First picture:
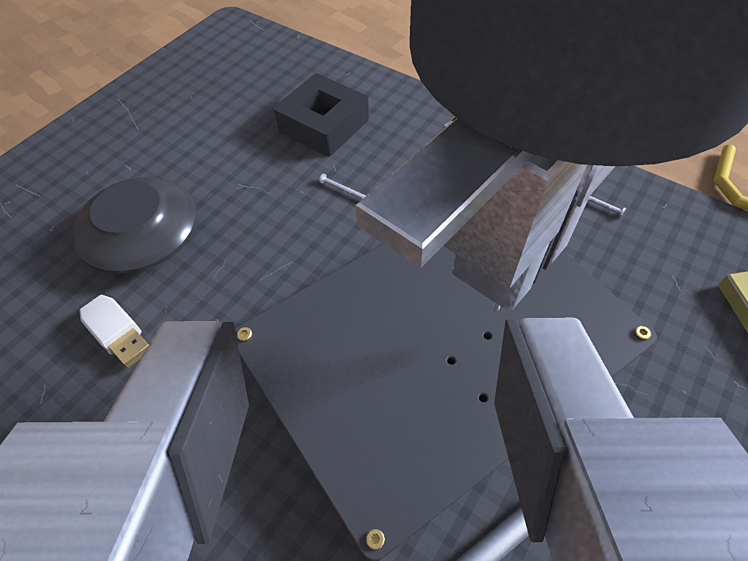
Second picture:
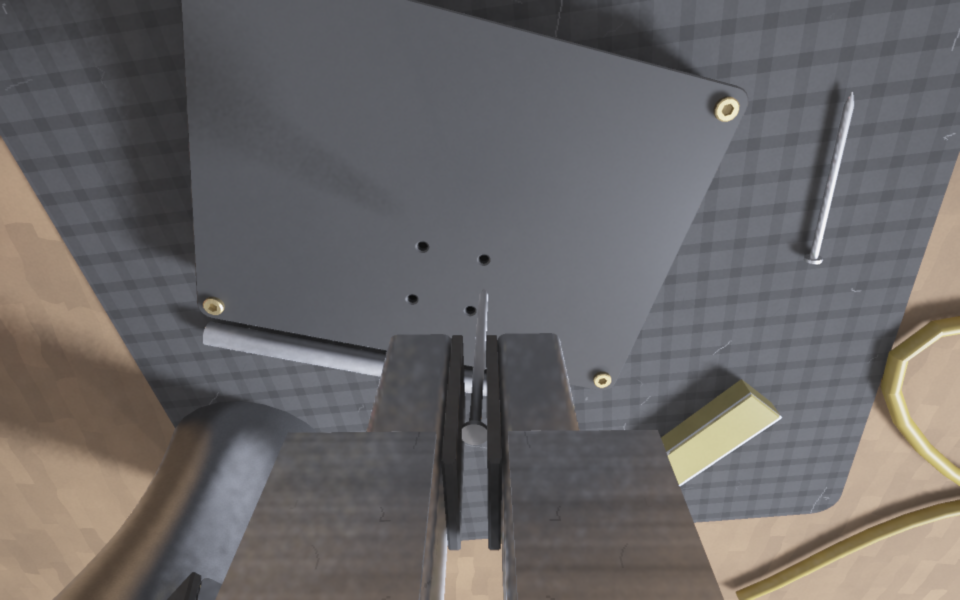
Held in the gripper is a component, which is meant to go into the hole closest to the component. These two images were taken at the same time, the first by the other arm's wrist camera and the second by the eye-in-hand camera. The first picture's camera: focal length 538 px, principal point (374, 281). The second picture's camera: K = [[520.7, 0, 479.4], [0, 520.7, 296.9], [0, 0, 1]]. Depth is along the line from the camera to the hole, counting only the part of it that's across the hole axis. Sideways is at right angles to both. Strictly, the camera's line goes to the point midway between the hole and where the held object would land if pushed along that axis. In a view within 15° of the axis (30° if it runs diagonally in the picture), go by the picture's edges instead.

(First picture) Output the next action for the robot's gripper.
It's lined up and straight, so guide it straight in.
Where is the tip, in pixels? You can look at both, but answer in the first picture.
(494, 312)
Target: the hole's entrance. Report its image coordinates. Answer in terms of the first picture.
(487, 335)
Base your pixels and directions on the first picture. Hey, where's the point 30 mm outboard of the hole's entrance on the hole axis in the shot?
(501, 294)
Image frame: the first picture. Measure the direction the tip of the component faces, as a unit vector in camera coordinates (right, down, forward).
[0.04, 0.53, 0.85]
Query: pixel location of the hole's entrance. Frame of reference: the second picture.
(483, 259)
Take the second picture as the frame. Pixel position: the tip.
(483, 288)
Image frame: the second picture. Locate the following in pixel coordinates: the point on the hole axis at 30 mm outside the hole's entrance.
(484, 315)
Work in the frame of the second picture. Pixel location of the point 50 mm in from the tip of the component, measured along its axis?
(474, 426)
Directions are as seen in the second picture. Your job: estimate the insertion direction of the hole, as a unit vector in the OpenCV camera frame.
[0.00, -0.52, 0.86]
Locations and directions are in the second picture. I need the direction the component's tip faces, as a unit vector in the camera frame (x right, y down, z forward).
[0.04, -0.52, 0.86]
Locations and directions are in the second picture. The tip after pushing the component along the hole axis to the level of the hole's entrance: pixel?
(483, 259)
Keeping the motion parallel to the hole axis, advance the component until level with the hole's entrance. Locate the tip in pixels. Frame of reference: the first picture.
(487, 335)
